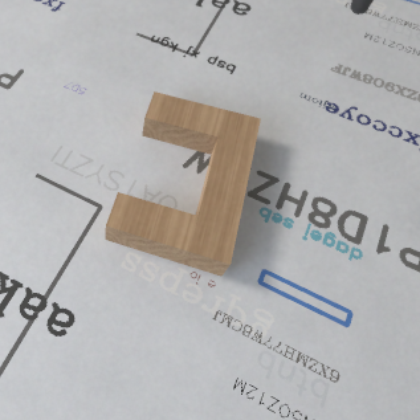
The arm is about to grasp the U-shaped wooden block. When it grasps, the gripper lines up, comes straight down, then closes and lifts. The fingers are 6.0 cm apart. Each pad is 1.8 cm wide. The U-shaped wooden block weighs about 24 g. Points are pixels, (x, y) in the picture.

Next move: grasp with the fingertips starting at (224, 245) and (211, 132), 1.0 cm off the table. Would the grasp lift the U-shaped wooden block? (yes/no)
no
